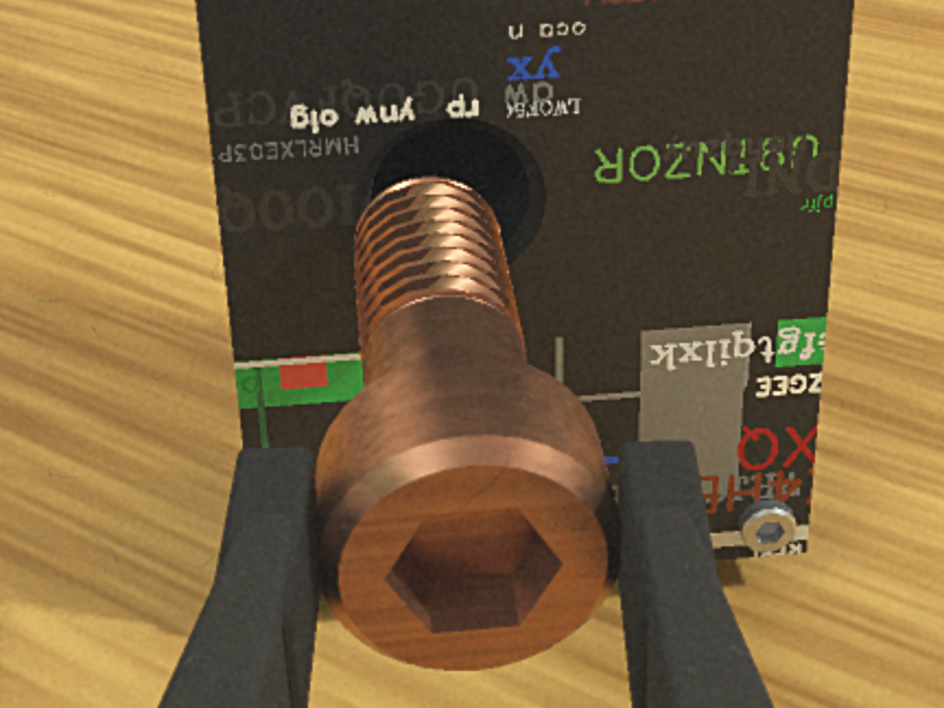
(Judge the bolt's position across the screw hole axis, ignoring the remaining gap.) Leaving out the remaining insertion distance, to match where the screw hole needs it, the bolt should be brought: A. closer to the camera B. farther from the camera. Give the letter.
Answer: A
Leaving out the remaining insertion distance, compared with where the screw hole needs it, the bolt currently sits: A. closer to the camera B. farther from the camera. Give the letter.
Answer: B
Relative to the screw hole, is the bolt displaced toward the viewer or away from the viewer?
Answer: Away from the viewer
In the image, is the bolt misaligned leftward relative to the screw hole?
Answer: Yes
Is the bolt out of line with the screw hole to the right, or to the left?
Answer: left
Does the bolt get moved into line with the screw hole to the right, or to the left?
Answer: right
